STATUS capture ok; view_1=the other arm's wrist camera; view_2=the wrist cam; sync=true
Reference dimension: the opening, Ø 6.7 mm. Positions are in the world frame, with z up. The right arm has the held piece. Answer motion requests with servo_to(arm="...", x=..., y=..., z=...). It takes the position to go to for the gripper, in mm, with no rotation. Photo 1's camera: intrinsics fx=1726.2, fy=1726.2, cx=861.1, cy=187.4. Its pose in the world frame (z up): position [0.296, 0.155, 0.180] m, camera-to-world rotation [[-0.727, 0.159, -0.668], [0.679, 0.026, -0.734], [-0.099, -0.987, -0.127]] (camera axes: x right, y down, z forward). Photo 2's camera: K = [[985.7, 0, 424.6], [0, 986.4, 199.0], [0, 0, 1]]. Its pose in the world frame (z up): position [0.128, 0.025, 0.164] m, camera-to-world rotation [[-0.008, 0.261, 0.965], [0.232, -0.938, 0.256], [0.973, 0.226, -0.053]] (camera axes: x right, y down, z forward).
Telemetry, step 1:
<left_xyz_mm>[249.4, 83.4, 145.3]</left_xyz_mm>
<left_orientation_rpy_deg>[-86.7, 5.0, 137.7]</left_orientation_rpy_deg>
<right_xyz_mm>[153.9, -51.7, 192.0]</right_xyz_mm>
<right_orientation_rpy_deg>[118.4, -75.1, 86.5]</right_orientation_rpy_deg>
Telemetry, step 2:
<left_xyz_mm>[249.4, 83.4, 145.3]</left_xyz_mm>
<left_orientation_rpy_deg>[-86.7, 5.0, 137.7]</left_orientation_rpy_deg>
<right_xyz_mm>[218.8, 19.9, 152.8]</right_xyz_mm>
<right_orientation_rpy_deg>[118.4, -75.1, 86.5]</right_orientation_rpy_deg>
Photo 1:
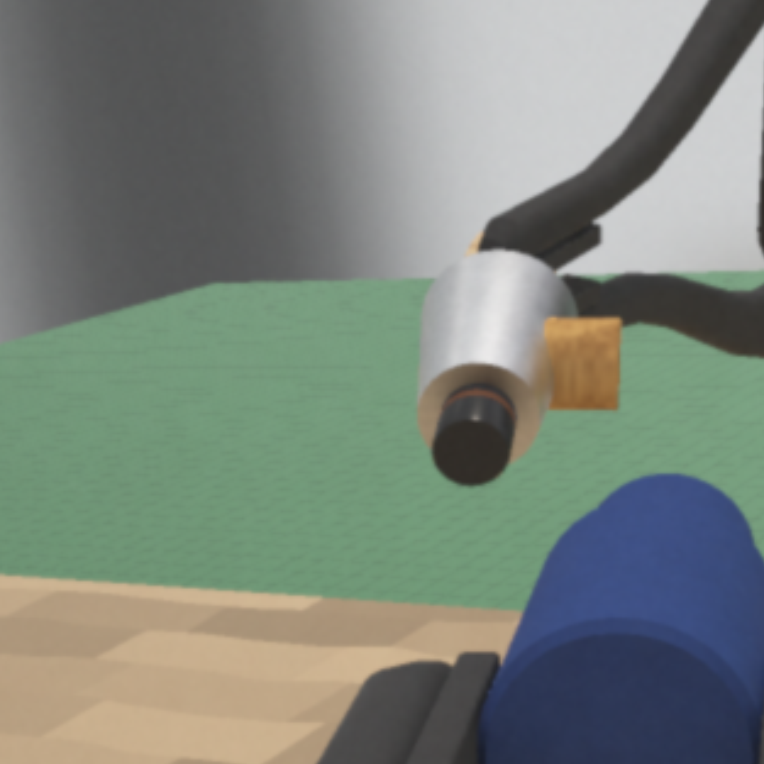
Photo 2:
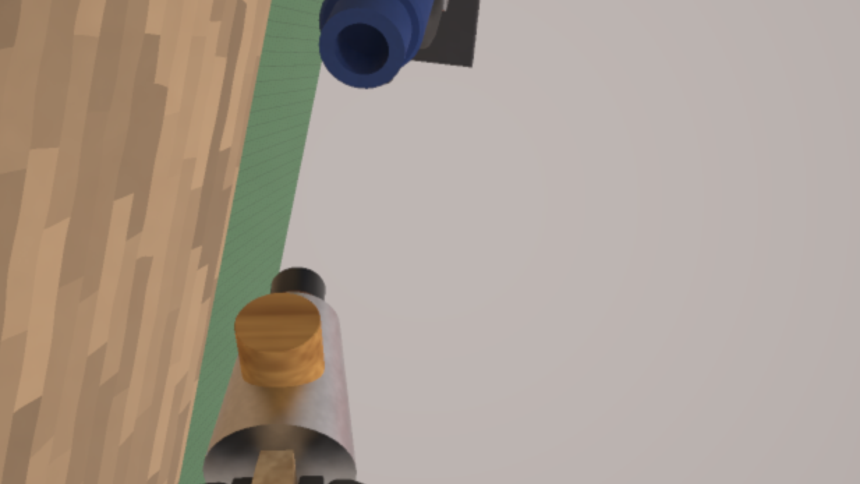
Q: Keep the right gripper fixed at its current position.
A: servo_to(arm="right", x=218.8, y=19.9, z=152.8)
